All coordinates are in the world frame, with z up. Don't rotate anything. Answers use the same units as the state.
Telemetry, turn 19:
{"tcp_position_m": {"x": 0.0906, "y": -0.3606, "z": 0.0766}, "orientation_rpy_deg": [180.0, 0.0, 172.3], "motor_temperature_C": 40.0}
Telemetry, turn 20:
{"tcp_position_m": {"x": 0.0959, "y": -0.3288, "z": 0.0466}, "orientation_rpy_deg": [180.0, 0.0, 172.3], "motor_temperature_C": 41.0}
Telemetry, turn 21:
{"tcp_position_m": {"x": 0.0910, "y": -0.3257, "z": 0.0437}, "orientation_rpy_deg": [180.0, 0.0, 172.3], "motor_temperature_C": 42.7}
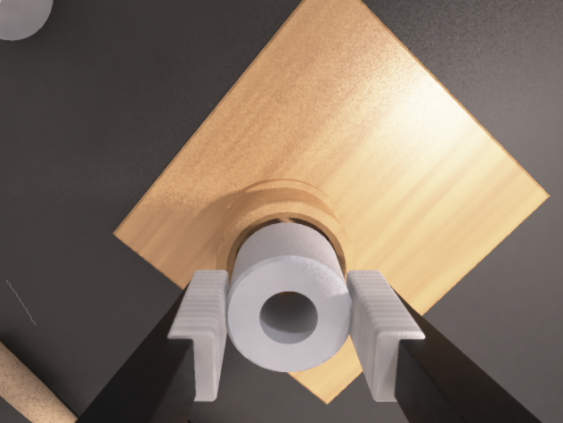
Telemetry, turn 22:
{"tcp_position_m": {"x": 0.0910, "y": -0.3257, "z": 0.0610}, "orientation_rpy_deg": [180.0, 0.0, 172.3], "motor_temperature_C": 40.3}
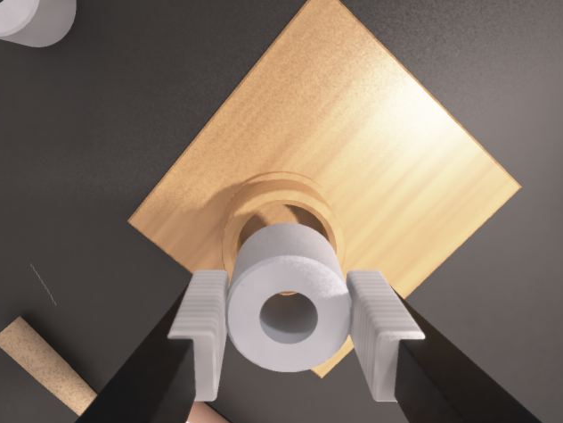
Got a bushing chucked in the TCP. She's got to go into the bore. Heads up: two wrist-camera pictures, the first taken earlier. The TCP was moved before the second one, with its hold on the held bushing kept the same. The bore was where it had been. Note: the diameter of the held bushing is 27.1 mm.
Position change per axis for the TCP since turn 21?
{"x": 0.0000, "y": 0.0000, "z": 0.0173}
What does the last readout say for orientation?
[180.0, 0.0, 172.3]
